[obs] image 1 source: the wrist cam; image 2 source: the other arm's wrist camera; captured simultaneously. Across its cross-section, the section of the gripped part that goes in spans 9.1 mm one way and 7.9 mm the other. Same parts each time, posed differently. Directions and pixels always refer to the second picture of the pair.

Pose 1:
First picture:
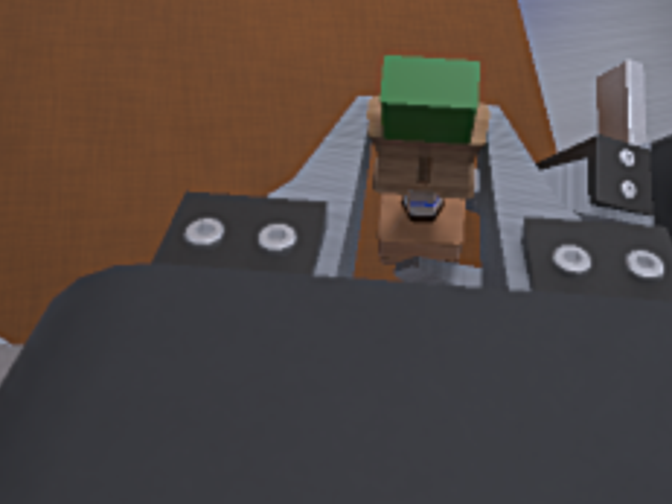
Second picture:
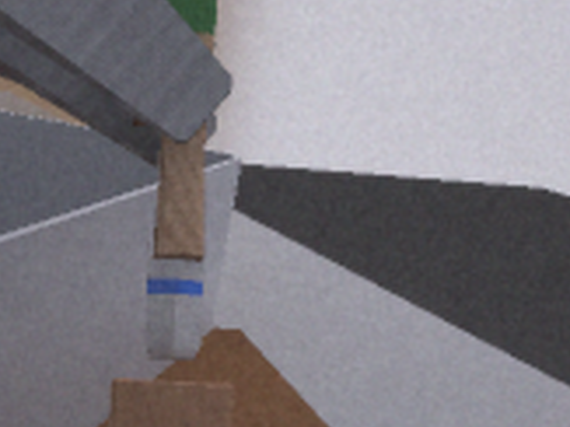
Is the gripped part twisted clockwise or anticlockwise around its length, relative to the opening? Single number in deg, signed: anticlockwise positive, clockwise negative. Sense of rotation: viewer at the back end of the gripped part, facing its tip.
0.0
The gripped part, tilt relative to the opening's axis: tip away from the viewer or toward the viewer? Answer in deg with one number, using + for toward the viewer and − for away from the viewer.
0.5
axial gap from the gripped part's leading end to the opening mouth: 0.32 cm

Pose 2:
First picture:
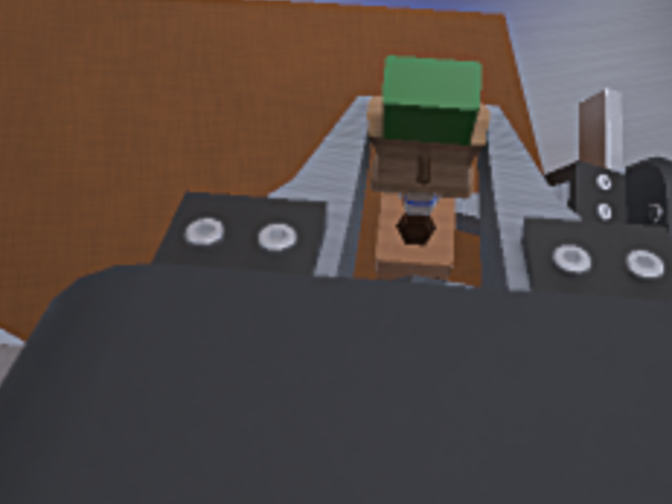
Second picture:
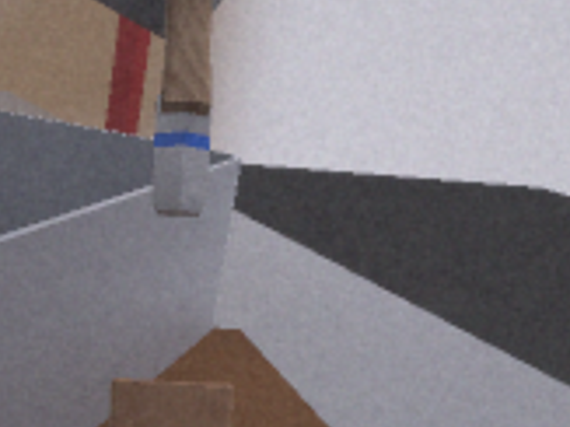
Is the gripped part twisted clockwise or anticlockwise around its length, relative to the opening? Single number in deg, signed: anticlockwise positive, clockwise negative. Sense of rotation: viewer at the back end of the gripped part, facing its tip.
0.0
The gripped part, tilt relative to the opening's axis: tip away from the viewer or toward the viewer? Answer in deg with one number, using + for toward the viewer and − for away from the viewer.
0.0
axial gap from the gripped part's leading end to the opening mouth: 2.43 cm

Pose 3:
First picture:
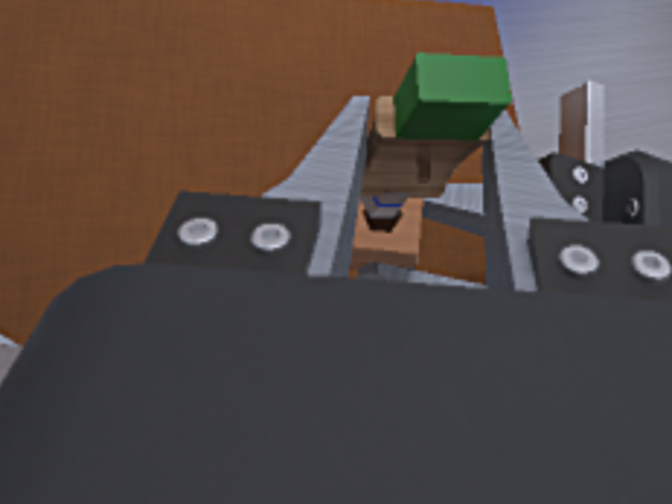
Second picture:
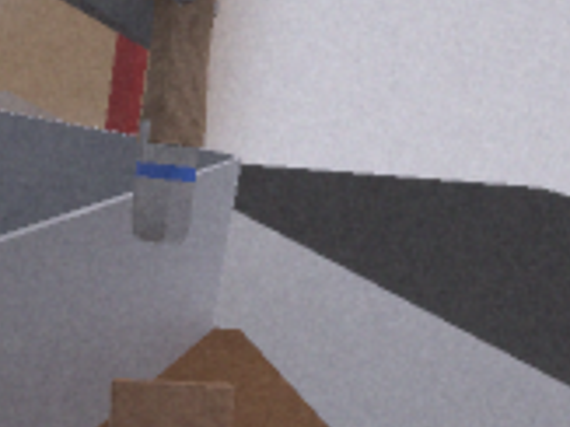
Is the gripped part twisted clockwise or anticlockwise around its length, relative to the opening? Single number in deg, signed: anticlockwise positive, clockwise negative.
9.0
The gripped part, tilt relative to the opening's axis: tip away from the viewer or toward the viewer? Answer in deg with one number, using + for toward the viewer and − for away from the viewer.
-12.2
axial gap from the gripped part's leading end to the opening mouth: 2.01 cm

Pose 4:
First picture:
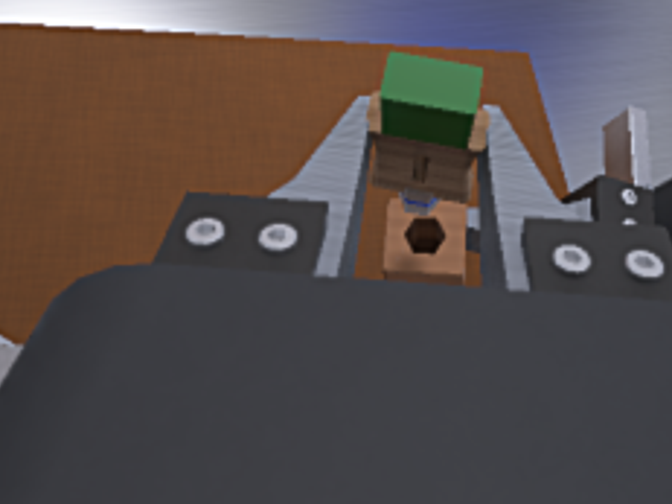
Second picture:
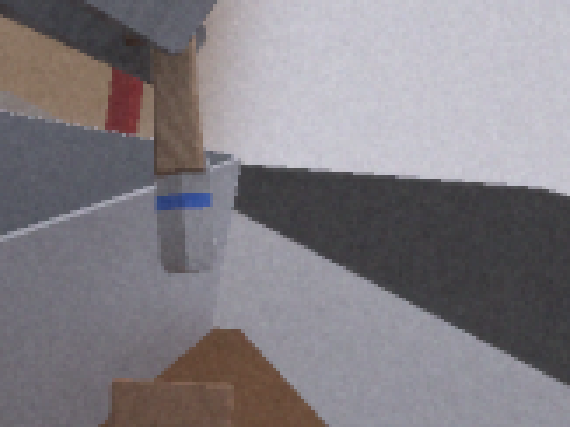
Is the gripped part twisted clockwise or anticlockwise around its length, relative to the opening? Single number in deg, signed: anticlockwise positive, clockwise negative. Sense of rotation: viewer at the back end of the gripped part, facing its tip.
-6.4
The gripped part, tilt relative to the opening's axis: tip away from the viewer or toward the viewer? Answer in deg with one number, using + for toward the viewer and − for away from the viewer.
-4.7
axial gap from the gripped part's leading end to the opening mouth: 1.59 cm
